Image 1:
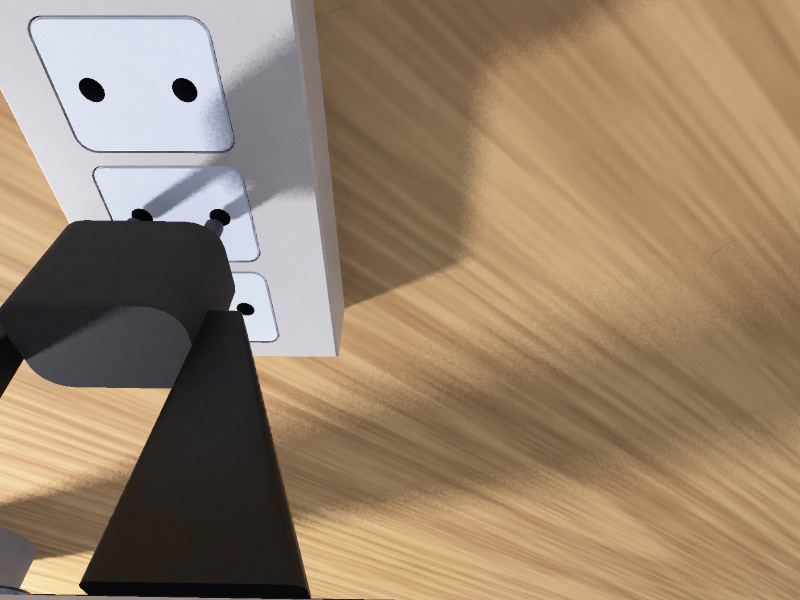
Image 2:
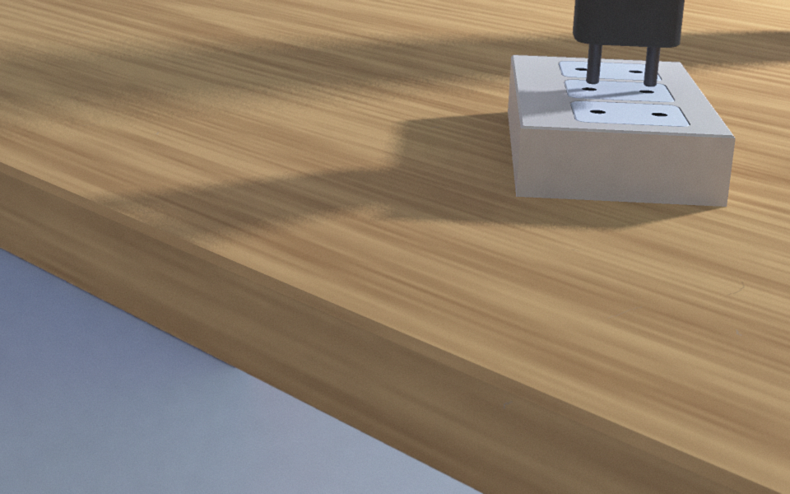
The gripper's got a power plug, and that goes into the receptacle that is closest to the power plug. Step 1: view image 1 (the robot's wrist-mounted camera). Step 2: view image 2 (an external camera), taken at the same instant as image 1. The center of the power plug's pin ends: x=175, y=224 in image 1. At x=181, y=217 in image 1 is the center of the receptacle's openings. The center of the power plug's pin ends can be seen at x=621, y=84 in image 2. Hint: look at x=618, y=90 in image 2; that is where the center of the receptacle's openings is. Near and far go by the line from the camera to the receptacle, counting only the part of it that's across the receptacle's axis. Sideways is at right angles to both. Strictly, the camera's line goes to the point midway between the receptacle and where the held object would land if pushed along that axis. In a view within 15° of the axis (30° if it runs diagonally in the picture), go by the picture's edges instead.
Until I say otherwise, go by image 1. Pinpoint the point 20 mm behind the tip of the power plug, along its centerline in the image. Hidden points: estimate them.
x=145, y=279
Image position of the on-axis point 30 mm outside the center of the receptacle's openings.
x=133, y=302
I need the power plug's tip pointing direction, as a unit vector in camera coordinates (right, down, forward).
[0.01, -0.67, 0.74]
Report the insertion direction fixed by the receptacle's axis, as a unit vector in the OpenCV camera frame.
[0.01, -0.67, 0.74]
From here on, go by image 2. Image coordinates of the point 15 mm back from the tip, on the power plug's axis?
x=625, y=39
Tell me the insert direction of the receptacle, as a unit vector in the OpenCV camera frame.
[-0.03, 0.94, 0.34]
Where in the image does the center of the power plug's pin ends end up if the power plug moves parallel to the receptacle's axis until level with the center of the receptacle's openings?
x=620, y=89
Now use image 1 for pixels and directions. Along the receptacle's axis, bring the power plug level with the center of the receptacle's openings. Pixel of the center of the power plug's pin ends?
x=178, y=220
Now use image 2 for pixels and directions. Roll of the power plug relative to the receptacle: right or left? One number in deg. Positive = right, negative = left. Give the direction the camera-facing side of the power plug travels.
-1
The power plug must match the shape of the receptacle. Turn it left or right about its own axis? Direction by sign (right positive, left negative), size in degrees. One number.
1
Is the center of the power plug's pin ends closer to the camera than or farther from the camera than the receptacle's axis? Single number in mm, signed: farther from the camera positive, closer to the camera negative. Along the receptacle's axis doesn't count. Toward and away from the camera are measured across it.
1
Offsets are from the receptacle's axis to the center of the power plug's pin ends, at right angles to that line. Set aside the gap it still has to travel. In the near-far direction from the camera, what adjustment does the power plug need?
Move it nearer the camera.
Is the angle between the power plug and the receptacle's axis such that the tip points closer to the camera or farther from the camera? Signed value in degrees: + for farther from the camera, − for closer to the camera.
0
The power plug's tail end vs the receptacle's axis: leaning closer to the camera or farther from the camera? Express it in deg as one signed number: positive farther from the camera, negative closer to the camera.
0
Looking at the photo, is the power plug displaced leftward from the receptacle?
No
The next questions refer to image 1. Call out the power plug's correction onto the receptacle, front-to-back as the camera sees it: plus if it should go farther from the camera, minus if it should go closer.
-1 mm
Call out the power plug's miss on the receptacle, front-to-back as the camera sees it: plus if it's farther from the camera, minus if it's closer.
+1 mm
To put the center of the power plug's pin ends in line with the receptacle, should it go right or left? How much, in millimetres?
0 mm
